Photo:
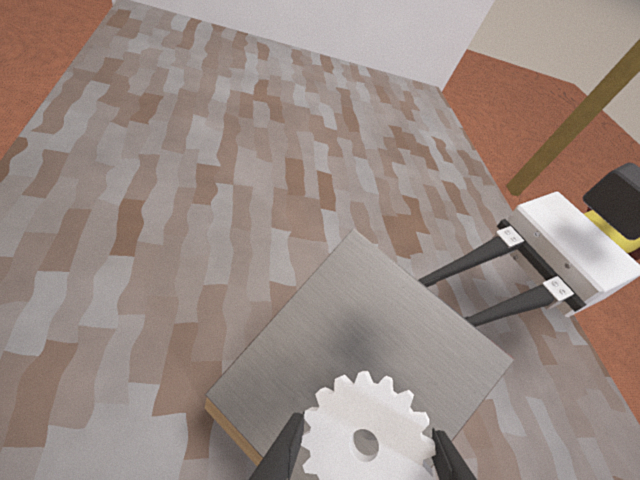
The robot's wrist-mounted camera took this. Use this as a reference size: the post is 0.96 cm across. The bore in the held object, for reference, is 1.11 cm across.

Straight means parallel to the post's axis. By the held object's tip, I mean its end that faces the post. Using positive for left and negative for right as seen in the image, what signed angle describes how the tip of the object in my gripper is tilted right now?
-10.3°
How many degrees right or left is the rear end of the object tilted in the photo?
10.3° left.
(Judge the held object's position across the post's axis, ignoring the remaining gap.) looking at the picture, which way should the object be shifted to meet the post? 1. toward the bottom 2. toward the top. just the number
2
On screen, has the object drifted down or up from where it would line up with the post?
Down
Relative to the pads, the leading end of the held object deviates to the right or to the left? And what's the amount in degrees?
10.3 degrees right
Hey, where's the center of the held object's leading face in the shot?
[367, 439]
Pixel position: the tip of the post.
[371, 428]
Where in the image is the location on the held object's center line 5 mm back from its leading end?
[365, 443]
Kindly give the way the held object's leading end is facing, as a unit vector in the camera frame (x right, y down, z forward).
[0.27, 0.25, 0.93]
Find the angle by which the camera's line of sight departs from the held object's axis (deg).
16.0
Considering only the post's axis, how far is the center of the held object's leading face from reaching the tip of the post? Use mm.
Can't tell exactly when looking along the axis: roughly 6 to 24 mm. A look from the side would settle it.
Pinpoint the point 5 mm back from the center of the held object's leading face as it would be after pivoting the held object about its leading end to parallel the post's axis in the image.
[367, 443]
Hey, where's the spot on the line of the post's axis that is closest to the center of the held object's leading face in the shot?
[372, 434]
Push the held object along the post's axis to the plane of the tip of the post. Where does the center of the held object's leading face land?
[366, 432]
